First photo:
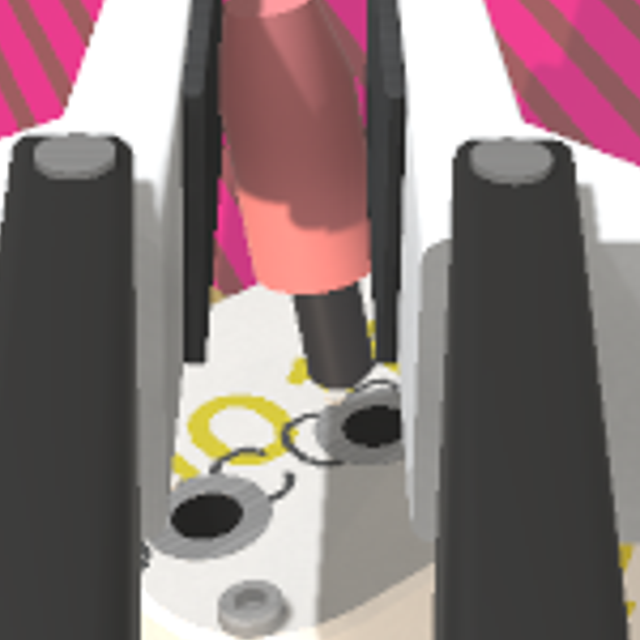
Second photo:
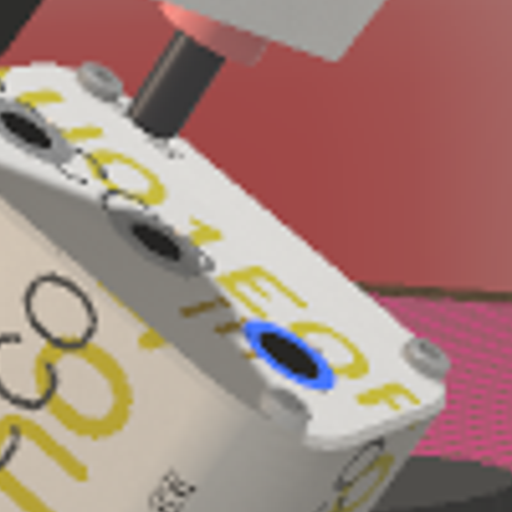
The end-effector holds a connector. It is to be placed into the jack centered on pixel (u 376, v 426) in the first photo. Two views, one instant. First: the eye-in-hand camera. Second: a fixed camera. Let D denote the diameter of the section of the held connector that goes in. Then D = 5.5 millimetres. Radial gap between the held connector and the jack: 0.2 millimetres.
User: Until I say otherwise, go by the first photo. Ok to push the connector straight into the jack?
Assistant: Not yet. Tilt the connector's tail end 5 degrees to the right and 3 degrees toward the viewer, pivoting on its leading end. Shift the connector 2.4 mm to the right and 6.5 mm away from the viewer. Then push it straight in.
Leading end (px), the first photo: x=343, y=376
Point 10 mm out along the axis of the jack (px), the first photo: x=367, y=328
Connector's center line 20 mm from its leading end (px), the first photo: x=299, y=157
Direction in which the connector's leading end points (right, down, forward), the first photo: [0.17, 0.92, 0.34]
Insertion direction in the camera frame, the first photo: [0.08, 0.92, 0.39]
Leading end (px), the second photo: x=147, y=128
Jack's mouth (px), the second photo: x=156, y=241
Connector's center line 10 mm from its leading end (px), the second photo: x=203, y=42
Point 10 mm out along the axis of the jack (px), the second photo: x=210, y=160
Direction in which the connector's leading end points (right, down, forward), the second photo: [-0.52, 0.80, 0.28]
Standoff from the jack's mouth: 9.9 mm
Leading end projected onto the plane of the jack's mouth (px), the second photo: x=94, y=209
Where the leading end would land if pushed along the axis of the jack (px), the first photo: x=352, y=476
